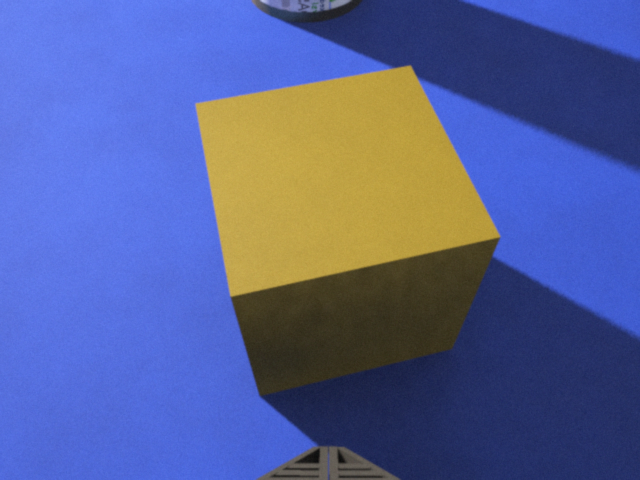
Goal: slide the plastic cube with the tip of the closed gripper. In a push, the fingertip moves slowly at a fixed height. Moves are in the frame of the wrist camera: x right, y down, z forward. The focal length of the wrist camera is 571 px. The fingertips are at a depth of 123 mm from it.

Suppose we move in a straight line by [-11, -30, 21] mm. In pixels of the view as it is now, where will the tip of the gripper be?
[282, 312]

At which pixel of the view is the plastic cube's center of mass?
[333, 235]

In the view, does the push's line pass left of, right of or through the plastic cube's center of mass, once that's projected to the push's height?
Left of it

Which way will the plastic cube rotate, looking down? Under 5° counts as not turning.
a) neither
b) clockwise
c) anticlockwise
b

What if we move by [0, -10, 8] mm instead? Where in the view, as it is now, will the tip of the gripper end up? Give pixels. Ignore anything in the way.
[328, 405]

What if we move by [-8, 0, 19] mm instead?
[293, 433]

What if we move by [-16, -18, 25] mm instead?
[264, 355]
